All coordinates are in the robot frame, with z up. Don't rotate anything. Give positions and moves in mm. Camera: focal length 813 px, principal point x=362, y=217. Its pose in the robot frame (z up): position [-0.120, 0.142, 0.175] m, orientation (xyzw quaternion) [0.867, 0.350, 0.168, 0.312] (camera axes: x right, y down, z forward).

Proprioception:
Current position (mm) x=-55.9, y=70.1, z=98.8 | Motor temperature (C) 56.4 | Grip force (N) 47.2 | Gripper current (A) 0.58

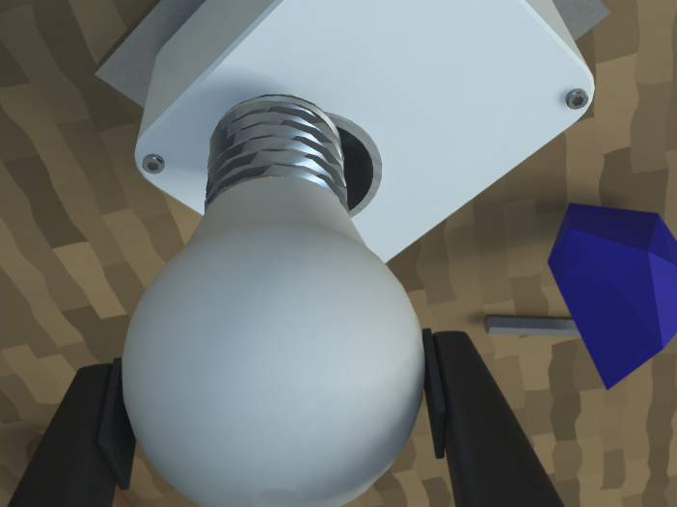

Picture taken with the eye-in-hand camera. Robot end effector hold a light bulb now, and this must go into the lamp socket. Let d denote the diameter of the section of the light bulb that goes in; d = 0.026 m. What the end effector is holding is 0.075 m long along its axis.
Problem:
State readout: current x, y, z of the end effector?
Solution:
x=-55.9, y=70.1, z=98.8
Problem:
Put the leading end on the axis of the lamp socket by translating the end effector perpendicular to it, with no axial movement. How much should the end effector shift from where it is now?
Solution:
x=11.8, y=-3.2, z=0.0
